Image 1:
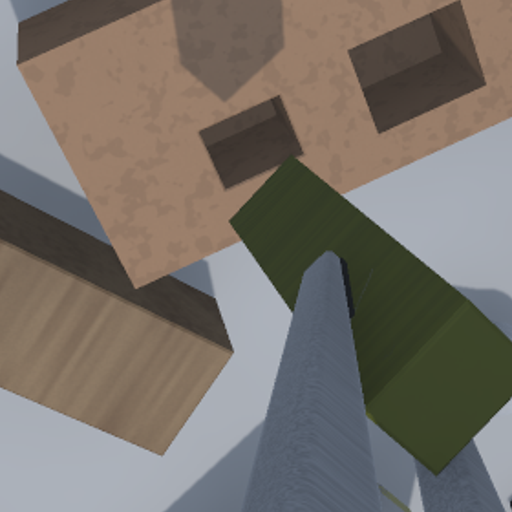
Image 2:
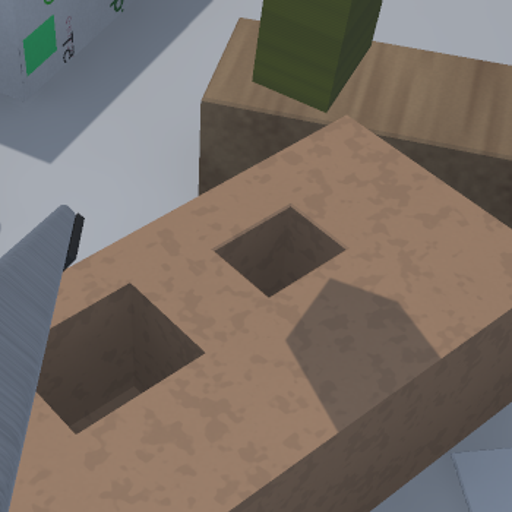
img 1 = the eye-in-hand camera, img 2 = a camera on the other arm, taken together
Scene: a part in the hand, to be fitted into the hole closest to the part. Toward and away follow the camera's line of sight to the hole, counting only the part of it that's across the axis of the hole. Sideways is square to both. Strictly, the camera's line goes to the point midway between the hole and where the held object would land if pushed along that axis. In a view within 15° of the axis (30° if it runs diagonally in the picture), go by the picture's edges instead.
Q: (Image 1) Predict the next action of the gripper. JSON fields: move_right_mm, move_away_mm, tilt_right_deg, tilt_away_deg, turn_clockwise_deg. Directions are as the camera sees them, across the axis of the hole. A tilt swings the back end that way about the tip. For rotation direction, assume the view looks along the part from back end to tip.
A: {"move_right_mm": 1.1, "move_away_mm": 1.2, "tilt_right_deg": -4, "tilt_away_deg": 7, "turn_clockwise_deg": 22}

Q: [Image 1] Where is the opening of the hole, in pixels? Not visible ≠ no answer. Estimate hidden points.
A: (252, 143)

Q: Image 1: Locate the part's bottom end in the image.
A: (283, 209)

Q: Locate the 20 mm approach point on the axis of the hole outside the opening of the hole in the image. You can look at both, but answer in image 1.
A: (271, 177)

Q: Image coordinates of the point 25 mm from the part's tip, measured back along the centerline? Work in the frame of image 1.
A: (317, 246)

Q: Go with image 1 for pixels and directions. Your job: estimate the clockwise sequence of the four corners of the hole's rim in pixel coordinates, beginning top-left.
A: (198, 132), (279, 95), (304, 154), (225, 190)

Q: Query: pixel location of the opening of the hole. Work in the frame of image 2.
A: (280, 248)

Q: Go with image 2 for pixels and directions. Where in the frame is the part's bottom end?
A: (311, 66)

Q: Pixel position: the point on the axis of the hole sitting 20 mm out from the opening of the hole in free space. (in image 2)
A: (290, 158)

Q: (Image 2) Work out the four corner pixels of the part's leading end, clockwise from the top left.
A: (300, 22), (365, 49), (324, 112), (256, 83)

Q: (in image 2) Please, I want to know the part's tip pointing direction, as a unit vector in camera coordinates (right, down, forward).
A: [-0.05, 0.52, 0.85]

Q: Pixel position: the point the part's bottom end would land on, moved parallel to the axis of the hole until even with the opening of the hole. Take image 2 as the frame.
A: (290, 249)

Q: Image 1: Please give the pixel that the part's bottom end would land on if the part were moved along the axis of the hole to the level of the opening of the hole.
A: (244, 141)
